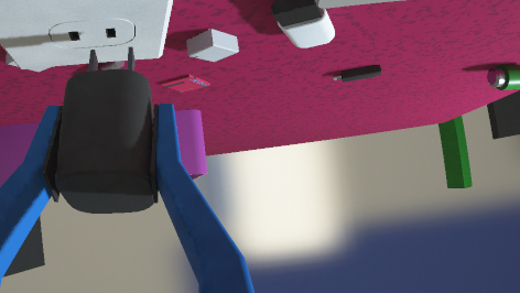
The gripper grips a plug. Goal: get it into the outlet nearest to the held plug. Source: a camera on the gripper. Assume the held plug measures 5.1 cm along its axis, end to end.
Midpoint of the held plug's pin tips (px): [112, 53]
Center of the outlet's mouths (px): [92, 34]
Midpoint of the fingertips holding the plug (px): [111, 121]
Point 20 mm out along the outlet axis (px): [94, 90]
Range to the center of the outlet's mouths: 14.4 cm
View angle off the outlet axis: 66°
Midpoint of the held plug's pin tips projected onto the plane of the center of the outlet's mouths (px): [111, 31]
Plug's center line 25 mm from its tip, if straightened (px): [117, 126]
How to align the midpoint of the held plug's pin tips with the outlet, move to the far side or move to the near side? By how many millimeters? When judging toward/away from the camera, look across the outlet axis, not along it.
1 mm to the far side
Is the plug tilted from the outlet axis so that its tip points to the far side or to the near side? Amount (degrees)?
22° to the far side
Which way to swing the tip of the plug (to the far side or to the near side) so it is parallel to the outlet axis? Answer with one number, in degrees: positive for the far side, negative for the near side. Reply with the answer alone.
-22
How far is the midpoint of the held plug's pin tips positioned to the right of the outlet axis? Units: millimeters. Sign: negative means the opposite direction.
+7
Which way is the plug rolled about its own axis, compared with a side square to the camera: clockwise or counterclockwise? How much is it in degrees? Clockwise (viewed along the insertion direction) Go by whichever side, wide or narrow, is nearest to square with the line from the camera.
11° counterclockwise
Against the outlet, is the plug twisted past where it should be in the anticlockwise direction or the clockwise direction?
anticlockwise
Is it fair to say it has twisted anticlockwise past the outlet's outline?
Yes
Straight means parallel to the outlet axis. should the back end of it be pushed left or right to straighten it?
right
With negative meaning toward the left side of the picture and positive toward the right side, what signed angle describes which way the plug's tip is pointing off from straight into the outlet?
+5°
